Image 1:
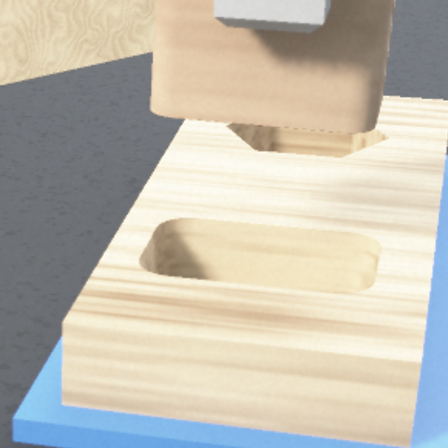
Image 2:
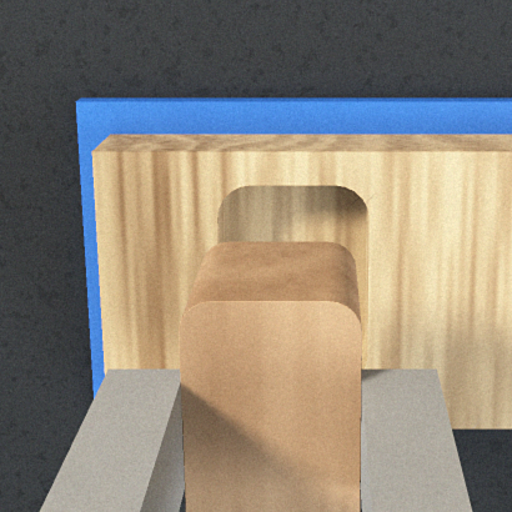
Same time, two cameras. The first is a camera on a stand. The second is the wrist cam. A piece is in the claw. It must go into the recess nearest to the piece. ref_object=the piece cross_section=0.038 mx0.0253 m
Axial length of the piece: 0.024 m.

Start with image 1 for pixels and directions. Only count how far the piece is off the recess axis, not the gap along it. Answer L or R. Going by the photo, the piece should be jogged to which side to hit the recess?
R
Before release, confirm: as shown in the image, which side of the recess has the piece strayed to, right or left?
Left
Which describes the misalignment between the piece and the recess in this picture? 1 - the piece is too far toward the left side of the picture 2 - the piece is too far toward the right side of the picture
1
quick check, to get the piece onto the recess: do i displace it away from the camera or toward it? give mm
away from the camera, 1.3 mm
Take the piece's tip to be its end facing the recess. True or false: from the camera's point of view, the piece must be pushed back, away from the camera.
True
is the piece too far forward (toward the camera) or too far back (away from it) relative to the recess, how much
too far forward, 1.3 mm
